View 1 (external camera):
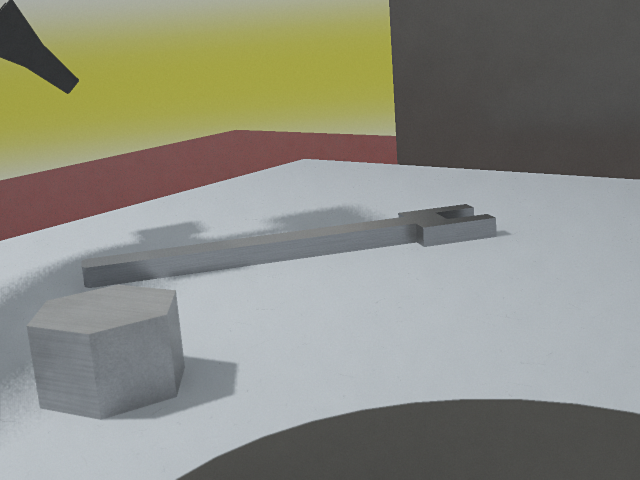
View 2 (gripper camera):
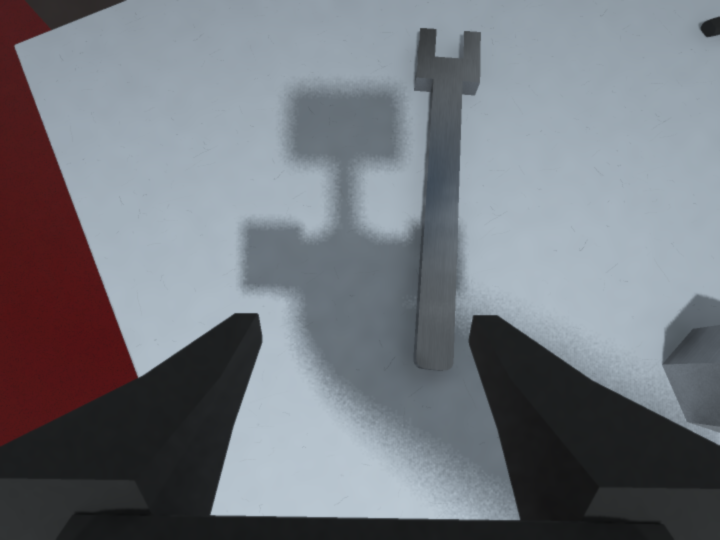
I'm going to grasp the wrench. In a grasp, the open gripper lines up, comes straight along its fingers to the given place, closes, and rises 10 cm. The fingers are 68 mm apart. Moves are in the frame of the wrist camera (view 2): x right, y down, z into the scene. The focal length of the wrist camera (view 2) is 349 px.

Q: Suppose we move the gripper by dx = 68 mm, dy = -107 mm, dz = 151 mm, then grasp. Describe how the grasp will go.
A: It's held firmly, and lifts cleanly.
